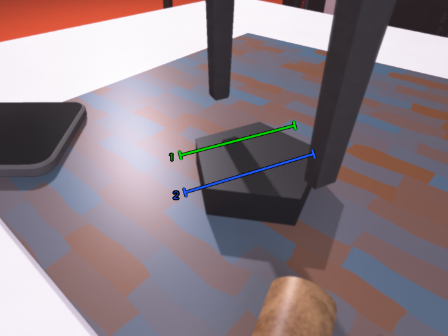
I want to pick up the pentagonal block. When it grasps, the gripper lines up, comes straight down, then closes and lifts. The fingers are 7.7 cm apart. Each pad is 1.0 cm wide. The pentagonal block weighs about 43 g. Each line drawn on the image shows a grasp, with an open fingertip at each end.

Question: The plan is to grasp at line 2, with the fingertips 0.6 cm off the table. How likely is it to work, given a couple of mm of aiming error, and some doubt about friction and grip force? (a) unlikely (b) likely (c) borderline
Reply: b
